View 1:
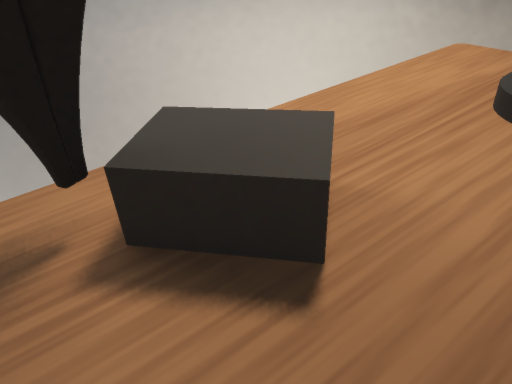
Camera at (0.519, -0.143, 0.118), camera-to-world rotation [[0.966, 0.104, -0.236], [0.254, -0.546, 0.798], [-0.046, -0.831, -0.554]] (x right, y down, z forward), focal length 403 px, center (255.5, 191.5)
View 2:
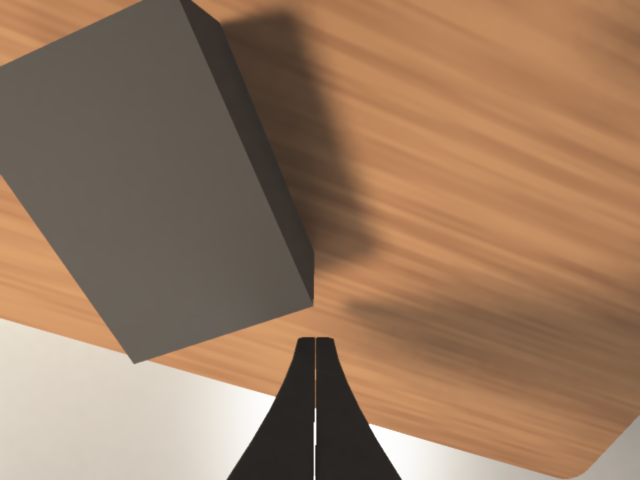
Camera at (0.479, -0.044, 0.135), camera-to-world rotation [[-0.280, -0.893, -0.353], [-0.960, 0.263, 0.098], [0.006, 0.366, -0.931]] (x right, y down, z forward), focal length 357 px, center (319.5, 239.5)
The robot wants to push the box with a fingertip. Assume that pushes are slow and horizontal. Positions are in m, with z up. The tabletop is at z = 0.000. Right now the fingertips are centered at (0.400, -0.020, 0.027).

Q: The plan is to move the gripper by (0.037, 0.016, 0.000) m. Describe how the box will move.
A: It slides along with almost no turn.

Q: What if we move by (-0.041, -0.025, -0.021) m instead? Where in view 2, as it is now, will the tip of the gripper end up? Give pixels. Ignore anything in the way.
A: (394, 370)
